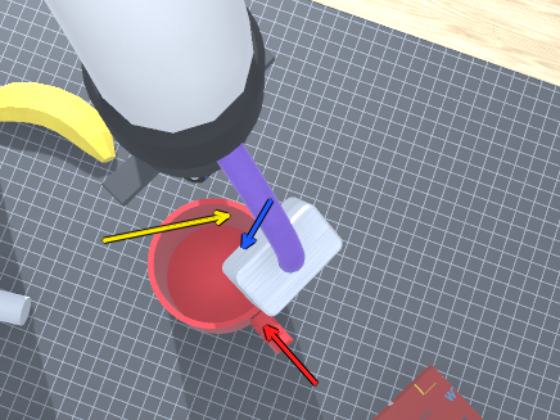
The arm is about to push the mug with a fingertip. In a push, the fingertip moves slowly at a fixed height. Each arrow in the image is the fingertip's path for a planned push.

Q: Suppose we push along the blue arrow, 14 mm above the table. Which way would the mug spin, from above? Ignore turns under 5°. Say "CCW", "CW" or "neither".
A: neither
